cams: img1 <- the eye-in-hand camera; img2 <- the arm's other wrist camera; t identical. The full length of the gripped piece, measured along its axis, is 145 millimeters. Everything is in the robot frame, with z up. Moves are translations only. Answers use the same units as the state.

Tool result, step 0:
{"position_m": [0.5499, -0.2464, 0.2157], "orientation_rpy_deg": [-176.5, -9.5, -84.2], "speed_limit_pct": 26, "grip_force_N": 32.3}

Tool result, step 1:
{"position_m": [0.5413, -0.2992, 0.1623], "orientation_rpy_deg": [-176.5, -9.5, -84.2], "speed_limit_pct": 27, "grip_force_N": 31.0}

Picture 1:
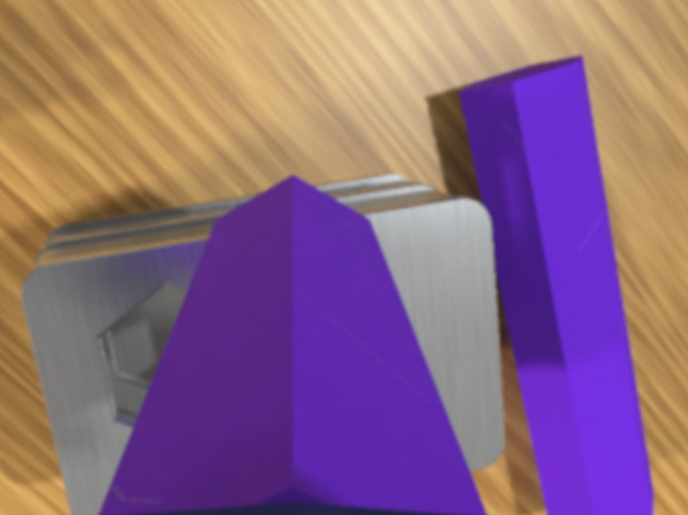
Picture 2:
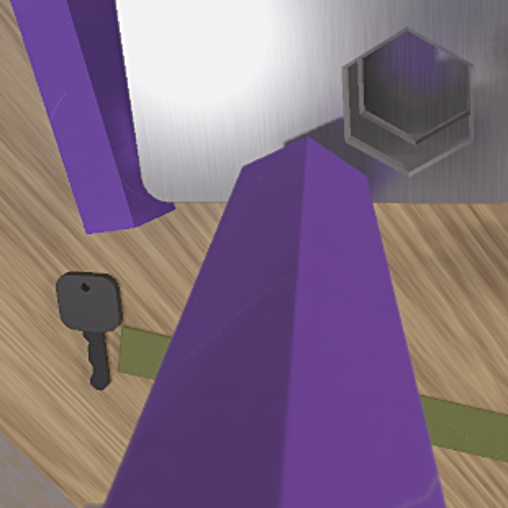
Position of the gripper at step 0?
[0.5499, -0.2464, 0.2157]

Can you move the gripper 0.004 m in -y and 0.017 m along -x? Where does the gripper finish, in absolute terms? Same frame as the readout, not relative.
[0.5243, -0.3032, 0.1623]
